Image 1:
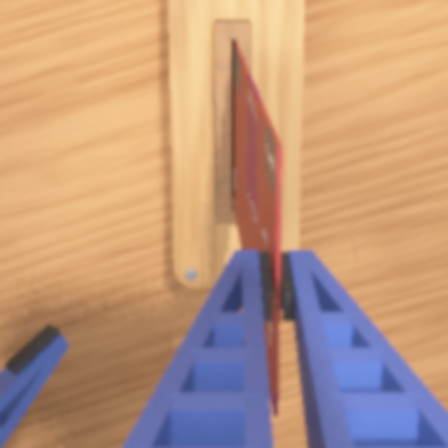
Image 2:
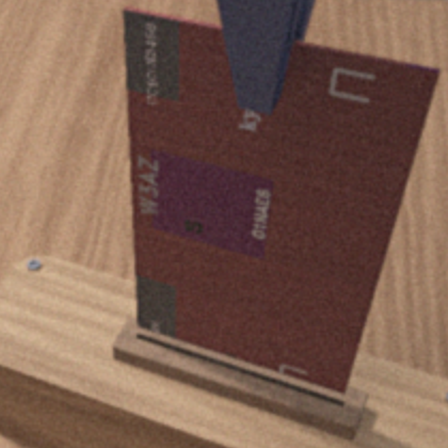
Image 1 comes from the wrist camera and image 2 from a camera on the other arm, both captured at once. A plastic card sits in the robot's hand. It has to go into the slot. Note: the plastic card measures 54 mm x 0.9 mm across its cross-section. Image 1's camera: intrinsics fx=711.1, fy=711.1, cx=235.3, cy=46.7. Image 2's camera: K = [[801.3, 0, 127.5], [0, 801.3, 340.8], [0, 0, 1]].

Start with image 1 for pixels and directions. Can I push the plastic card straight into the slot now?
Yes. It's lined up and straight, so guide it straight in.
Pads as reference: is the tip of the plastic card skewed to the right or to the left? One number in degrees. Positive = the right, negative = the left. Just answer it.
-5.1
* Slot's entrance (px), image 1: x=233, y=126
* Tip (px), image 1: x=235, y=130
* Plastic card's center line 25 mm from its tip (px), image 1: x=244, y=162
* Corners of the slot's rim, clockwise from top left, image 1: x=230, y=40, x=236, y=40, x=236, y=208, x=231, y=208
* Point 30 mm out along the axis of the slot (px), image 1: x=243, y=164
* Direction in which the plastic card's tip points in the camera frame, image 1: [-0.09, -0.22, 0.97]
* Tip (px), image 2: x=237, y=358
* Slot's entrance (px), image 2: x=236, y=368
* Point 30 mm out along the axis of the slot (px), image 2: x=245, y=286
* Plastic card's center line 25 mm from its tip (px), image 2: x=245, y=289
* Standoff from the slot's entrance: 4 mm
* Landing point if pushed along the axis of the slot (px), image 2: x=236, y=367
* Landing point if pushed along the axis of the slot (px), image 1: x=234, y=126
